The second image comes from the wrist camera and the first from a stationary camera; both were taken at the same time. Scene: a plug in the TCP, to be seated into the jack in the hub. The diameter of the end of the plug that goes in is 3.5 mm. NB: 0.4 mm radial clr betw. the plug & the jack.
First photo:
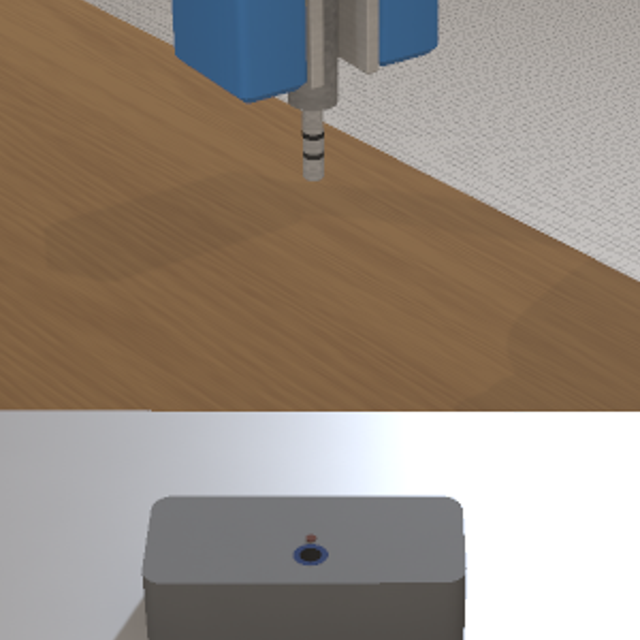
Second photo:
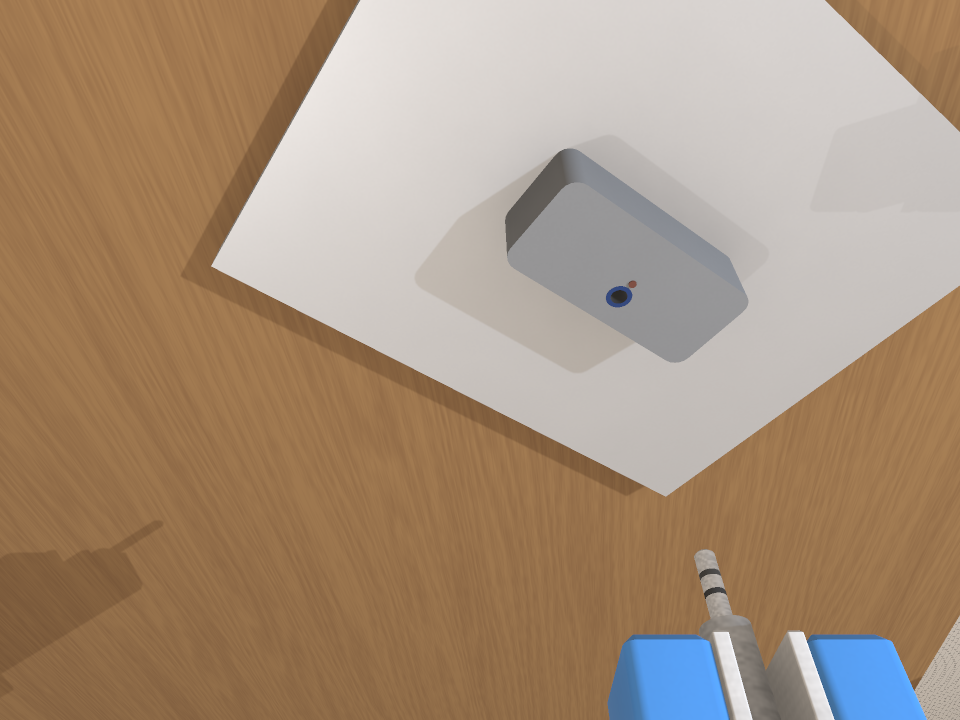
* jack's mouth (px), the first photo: (310, 555)
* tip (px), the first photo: (313, 178)
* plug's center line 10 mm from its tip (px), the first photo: (313, 123)
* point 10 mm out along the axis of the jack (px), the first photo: (309, 512)
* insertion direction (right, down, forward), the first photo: [-0.04, 0.81, 0.58]
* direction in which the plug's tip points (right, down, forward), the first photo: [-0.05, 0.82, 0.58]
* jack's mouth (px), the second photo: (619, 296)
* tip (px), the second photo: (703, 553)
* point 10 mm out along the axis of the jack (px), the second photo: (624, 321)
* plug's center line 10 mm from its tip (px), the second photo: (718, 605)
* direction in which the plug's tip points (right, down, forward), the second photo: [-0.01, -0.66, 0.75]
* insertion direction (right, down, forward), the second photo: [0.00, -0.66, 0.75]
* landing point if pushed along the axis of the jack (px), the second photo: (633, 291)
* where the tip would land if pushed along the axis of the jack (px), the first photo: (320, 544)
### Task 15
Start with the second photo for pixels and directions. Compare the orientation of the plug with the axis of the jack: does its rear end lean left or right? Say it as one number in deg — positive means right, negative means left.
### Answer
1
